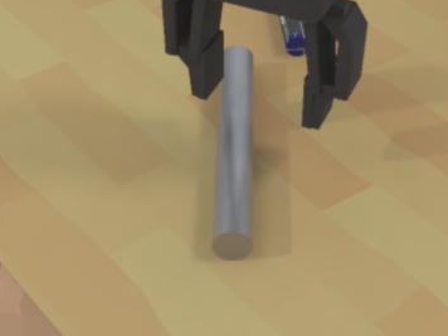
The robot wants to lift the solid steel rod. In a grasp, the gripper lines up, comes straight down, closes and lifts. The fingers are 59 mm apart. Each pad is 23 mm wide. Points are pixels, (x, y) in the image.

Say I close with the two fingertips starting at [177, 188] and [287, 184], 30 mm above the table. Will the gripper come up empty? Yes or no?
Yes
